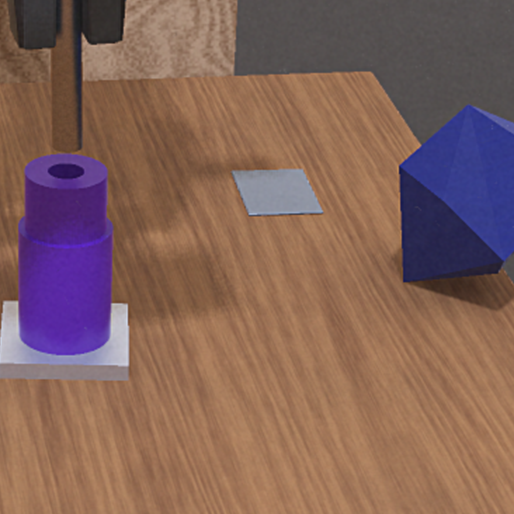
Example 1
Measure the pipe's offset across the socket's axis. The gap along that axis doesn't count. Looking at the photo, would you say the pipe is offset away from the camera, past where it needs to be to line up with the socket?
Yes
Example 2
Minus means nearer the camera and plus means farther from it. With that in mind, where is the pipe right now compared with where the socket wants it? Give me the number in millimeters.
+3.5 mm
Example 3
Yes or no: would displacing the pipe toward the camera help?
Yes
